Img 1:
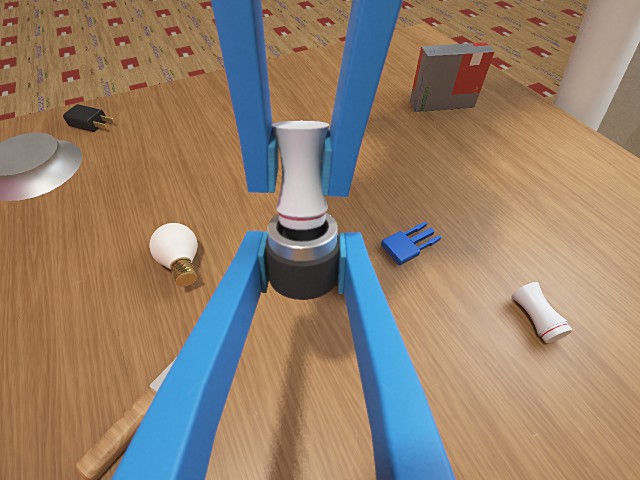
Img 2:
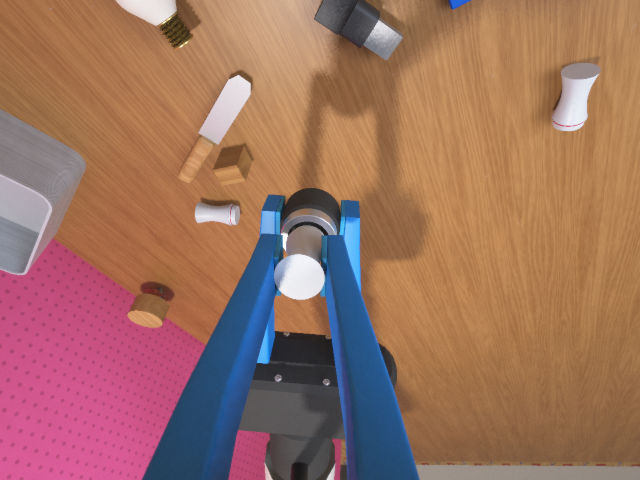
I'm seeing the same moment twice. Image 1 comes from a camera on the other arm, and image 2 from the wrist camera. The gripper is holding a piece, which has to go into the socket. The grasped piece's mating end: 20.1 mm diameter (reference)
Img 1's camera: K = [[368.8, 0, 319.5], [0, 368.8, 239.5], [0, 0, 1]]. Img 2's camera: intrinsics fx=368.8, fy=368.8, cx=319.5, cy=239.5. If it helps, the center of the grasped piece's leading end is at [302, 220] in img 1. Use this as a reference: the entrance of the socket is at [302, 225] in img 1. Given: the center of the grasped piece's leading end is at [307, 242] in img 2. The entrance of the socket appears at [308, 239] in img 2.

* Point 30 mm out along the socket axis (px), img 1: [301, 162]
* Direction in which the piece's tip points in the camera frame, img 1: [0.00, 0.90, 0.43]
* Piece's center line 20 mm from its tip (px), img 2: [303, 257]
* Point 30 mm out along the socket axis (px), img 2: [302, 274]
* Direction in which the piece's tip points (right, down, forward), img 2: [0.06, -0.38, 0.92]
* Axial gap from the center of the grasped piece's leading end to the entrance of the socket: 2.6 mm
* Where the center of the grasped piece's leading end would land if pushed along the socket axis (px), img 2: [308, 239]
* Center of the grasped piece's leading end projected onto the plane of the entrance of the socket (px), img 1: [302, 225]
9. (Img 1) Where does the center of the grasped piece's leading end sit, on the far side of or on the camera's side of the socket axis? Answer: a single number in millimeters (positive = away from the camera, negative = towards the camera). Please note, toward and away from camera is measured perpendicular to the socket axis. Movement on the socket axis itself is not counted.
+0.1
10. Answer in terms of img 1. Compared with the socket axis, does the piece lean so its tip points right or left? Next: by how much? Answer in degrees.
0°
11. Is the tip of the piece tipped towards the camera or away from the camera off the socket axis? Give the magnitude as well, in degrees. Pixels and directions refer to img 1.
12° towards
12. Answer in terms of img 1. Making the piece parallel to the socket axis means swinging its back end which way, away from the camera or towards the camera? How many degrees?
12° towards
